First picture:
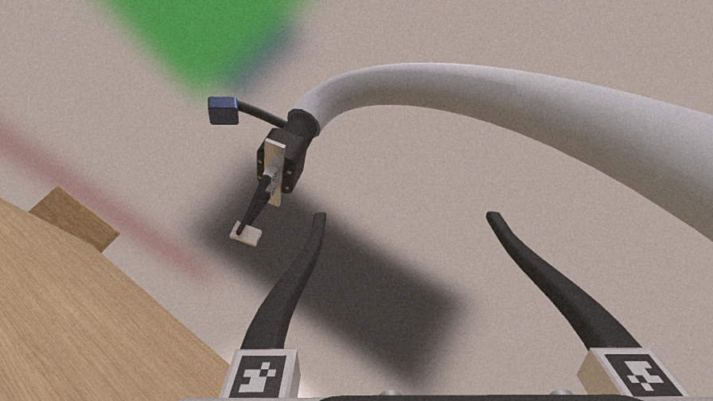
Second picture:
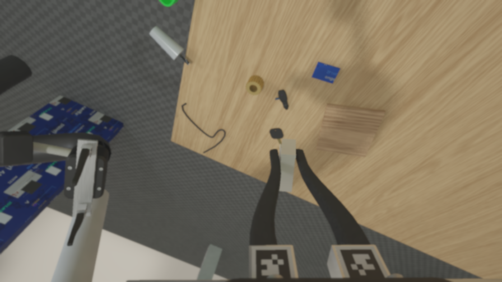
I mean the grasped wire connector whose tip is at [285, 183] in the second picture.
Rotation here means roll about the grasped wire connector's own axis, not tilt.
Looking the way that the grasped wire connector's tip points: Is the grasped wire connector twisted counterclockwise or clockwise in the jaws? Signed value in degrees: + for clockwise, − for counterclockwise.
9.0

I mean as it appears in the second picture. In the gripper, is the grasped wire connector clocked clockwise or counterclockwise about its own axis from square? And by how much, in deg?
Clockwise, 9.0 deg

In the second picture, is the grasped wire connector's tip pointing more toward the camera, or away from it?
Away

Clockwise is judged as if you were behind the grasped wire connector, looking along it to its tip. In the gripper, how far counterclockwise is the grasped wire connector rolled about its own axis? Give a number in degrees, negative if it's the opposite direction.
-9.0

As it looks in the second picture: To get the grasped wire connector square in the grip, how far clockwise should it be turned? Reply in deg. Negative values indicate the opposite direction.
-9.0
